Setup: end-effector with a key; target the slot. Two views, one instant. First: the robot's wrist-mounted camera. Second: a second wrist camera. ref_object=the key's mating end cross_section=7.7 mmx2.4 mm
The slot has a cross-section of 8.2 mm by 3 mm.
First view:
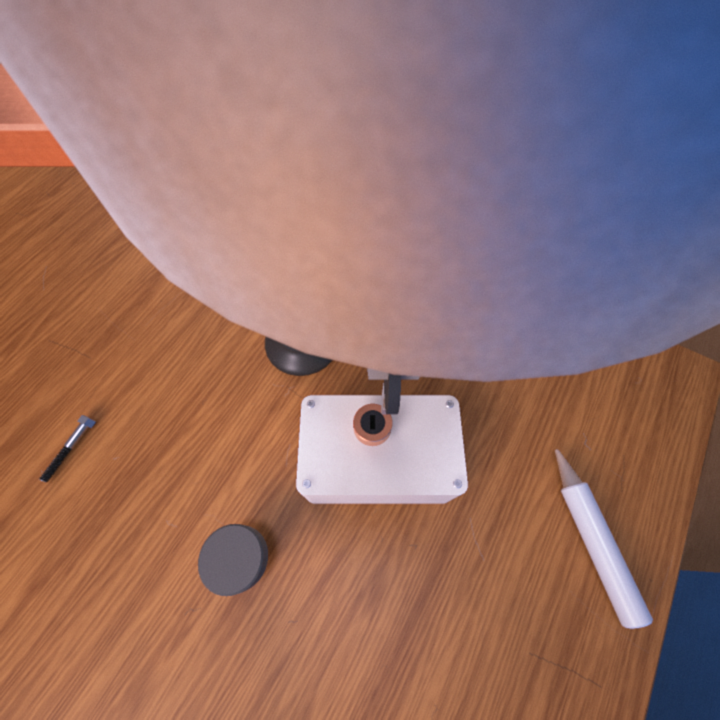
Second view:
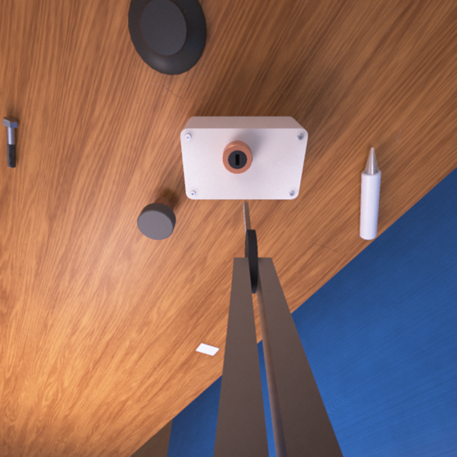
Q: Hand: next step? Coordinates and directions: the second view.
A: Swing the key's rear end 4 degrees to the near side, pivoting on its tip. Move the key 0.0022 m left and 0.0090 m to the near side. Then guide it straight in.
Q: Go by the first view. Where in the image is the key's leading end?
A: [384, 408]
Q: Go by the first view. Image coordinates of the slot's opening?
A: [372, 422]
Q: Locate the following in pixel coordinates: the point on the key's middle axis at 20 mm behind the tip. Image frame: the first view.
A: [387, 394]
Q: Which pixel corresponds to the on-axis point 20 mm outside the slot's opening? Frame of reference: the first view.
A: [373, 410]
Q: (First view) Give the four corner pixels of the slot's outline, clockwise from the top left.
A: [370, 414], [375, 414], [375, 429], [370, 429]
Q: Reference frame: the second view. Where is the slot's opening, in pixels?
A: [237, 159]
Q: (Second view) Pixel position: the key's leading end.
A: [245, 204]
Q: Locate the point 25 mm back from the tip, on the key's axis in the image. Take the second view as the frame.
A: [248, 232]
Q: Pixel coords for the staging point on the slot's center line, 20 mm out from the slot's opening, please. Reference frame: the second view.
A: [238, 170]
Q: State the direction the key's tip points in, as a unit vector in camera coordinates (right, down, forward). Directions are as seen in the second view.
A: [0.00, -0.61, 0.79]
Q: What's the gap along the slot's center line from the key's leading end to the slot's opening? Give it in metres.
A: 0.0504 m
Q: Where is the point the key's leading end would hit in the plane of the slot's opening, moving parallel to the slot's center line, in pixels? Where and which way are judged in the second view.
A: [241, 171]
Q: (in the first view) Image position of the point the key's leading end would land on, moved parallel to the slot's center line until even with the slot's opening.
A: [379, 438]
